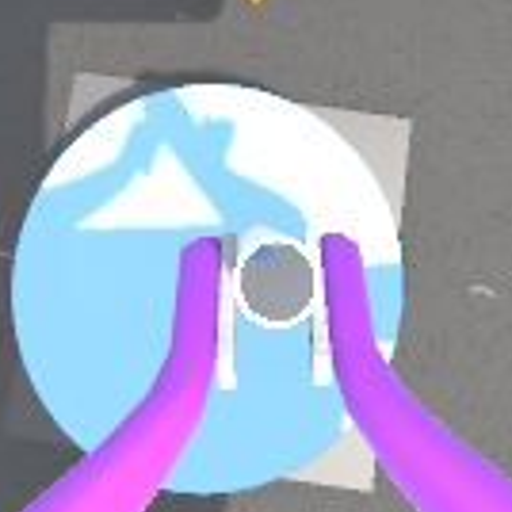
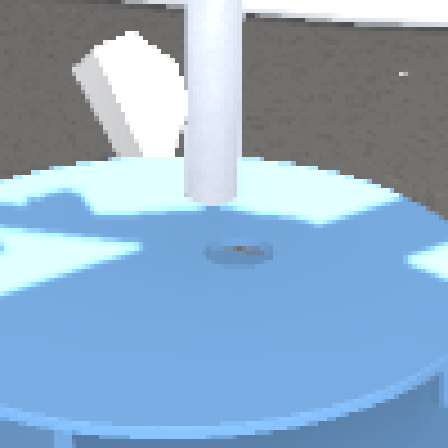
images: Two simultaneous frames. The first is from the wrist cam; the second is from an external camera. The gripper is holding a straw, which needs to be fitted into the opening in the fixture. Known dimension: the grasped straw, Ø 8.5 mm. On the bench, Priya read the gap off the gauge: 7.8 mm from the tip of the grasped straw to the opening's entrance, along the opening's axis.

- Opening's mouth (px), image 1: x=264, y=268
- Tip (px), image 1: x=260, y=244
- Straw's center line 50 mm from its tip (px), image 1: x=264, y=253
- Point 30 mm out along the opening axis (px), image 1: x=263, y=276
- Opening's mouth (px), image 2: x=239, y=251
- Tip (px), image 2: x=212, y=194
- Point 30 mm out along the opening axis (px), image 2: x=238, y=66
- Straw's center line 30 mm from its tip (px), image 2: x=214, y=4
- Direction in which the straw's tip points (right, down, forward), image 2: [0.00, 0.85, 0.52]
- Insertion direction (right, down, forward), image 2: [0.02, 0.84, 0.54]
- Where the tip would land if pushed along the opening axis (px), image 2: x=212, y=241
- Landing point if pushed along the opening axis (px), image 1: x=260, y=243
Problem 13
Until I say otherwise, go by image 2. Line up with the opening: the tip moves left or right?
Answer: Right
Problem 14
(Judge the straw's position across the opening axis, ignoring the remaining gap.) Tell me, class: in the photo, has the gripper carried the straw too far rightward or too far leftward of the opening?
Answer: It has carried it too far leftward.
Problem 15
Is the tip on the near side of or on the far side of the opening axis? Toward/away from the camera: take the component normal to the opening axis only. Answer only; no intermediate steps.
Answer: Far side
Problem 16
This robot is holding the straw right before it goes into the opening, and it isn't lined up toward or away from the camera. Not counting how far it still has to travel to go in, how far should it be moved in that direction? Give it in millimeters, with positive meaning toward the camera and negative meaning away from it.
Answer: +4.0 mm
